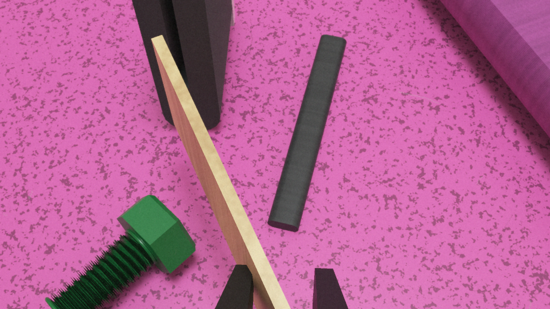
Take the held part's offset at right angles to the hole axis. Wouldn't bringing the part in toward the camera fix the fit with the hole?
Yes
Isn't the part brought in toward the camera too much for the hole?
No
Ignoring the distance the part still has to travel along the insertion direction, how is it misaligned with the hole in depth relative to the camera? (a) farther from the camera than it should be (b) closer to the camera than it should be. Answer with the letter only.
a
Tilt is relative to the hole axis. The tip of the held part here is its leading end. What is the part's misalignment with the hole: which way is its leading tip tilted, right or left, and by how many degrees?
Left, 28 degrees
